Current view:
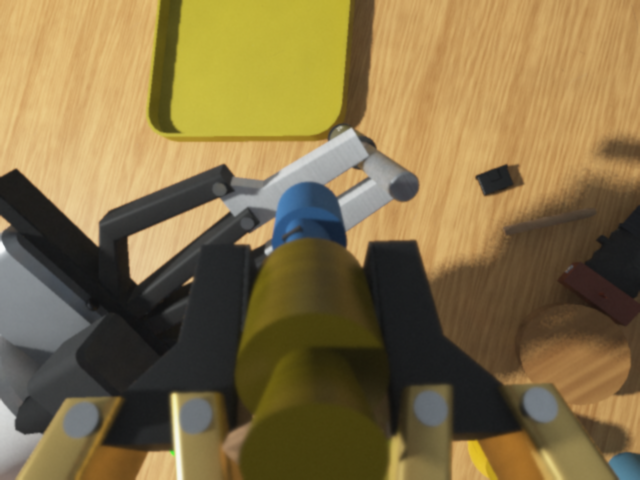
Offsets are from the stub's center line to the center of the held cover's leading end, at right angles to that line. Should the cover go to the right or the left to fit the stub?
It should go to the right.

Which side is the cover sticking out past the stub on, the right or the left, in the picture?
left

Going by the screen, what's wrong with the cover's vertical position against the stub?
It's low

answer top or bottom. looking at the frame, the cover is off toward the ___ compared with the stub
bottom

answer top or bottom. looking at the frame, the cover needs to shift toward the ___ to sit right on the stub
top

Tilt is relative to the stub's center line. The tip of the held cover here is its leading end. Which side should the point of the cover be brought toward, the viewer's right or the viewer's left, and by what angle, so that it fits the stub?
The viewer's left, 8.3°
